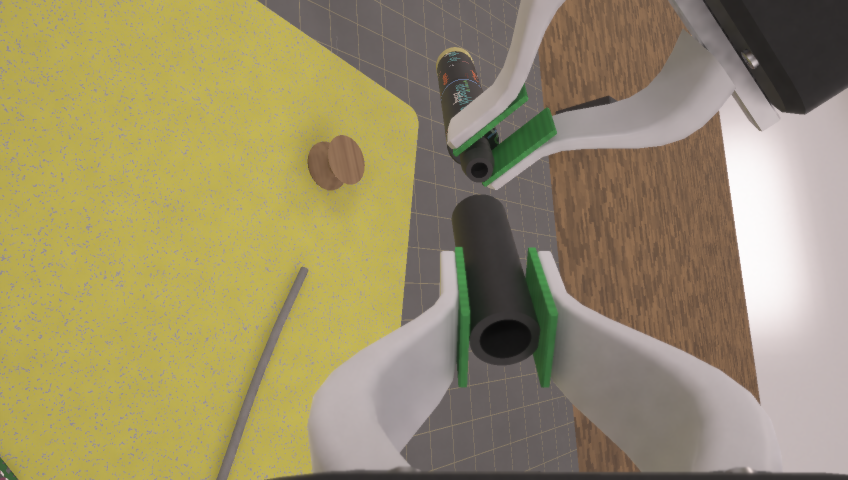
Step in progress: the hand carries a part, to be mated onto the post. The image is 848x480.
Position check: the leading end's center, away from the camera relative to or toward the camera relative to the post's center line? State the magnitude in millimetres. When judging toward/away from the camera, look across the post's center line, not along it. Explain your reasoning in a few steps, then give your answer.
Leading end at (478, 217), post at (479, 170)
Gap along the axis ≈ 19.6 mm
Pushed straight on, it lands at (472, 185)
Its miss has a component of 13.0 px away from the camera
Scale that way ≈ 3.27 px/mm
Offset = 13.0 / 3.27 = 4.0 mm
Answer: away, 4.0 mm
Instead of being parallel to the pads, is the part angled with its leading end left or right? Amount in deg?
left, 2°
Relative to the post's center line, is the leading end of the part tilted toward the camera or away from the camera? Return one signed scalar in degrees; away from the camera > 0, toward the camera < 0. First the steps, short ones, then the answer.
Leading end at (478, 217)
30 mm back along its center line: (494, 290)
If it were straight, that would be at (492, 283)
The difference has a component of 7.3 px away from the camera
At about 3.9 px/mm, that's 7.3 / 3.9 = 1.9 mm
Its tail end leans asin(1.9 / 30) = 4° that way, so its leading end points toward the camera
Answer: -4
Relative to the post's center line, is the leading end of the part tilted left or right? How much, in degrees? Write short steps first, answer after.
Leading end at (478, 217)
30 mm back along its center line: (494, 290)
If it were straight, that would be at (492, 283)
The difference has a component of 1.1 px right
At about 4.75 px/mm, that's 1.1 / 4.75 = 0.2 mm
Its tail end leans asin(0.2 / 30) = 0° that way
Answer: 0°
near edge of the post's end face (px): (476, 158)
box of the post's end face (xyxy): [466, 157, 492, 182]
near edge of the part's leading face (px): (473, 194)
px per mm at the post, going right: 3.6
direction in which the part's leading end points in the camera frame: [-0.04, -0.55, 0.84]
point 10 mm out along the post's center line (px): (483, 185)
